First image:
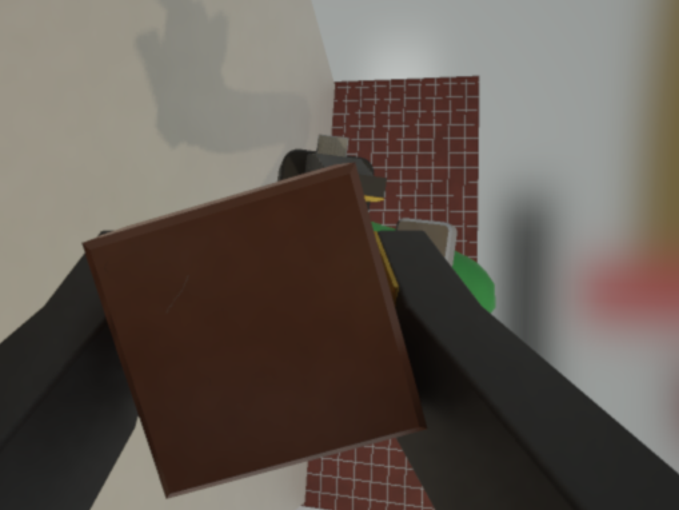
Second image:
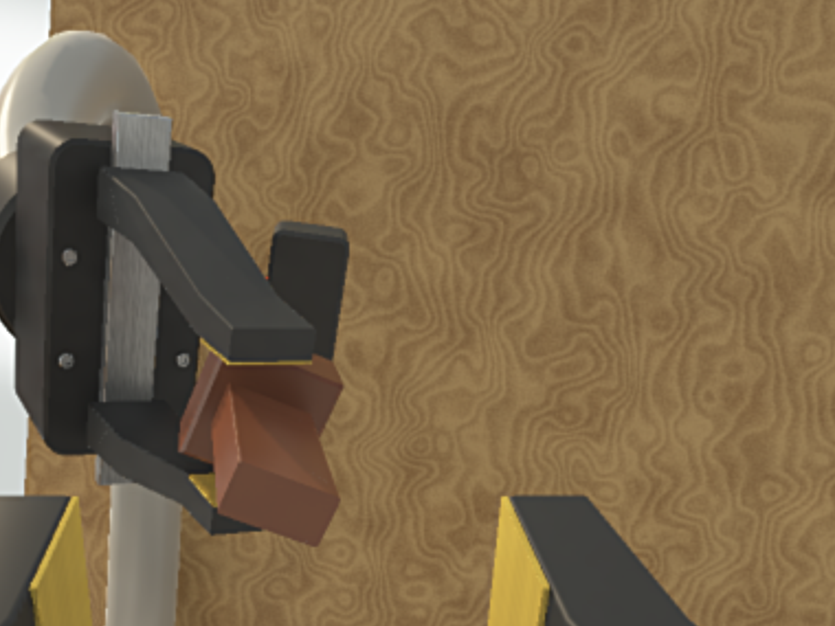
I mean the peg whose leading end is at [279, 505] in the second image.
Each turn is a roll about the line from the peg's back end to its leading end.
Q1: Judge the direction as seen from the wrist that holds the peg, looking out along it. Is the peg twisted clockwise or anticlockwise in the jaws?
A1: anticlockwise
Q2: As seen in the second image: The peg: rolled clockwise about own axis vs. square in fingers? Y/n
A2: yes
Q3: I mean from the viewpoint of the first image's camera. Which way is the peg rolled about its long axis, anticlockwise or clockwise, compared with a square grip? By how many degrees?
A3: anticlockwise, 16°
